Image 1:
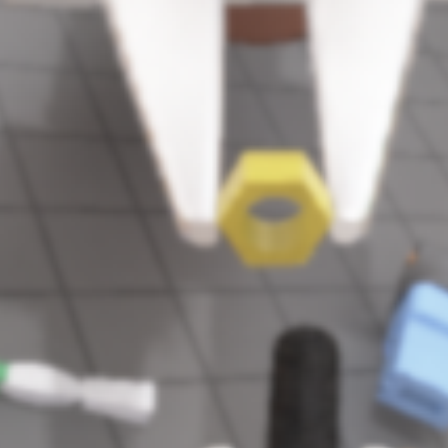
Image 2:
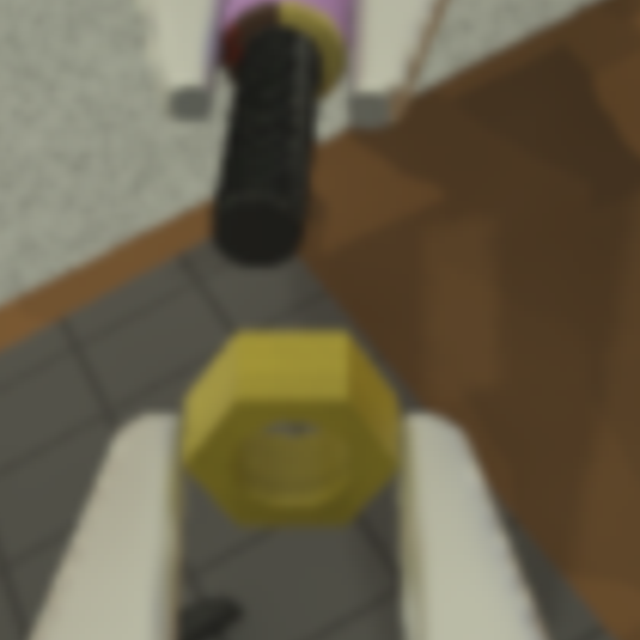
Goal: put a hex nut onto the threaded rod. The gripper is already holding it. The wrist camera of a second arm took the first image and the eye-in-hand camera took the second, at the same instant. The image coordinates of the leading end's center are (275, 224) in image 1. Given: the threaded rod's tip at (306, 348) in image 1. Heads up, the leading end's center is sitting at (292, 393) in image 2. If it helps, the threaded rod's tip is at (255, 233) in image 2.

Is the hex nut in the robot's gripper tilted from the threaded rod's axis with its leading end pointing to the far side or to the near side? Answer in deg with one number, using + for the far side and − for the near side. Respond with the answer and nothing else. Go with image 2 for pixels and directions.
-2.9

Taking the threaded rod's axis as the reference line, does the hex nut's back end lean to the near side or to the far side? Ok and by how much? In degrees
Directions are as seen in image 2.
Far side, 2.9°

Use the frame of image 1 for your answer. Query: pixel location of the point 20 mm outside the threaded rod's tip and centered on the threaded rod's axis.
(310, 244)

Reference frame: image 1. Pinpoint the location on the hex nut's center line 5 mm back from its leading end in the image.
(274, 203)

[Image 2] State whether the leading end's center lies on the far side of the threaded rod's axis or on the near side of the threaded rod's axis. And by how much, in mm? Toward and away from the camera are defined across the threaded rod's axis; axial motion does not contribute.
Near side, 3 mm

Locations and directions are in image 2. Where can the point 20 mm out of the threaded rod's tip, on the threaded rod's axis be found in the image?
(230, 401)

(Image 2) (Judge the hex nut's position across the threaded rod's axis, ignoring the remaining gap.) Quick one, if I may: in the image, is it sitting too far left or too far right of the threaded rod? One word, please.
right

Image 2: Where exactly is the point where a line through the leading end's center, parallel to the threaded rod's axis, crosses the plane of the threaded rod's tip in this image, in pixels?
(312, 215)

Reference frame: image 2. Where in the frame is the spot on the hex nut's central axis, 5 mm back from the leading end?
(291, 446)

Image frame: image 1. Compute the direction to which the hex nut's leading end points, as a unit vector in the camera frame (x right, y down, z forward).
[0.04, 0.62, -0.78]

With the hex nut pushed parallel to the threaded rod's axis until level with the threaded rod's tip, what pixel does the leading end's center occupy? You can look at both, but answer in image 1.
(266, 334)
